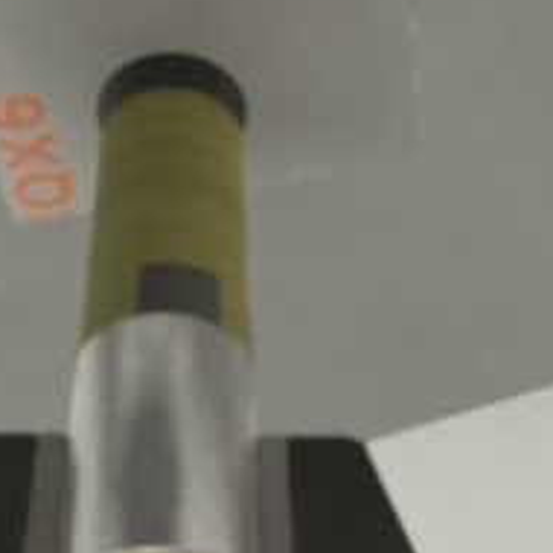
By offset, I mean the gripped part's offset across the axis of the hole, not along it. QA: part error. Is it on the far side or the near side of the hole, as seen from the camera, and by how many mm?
Far side, 0.7 mm
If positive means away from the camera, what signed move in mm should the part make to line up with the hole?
-0.7 mm
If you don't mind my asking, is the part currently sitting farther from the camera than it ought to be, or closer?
farther
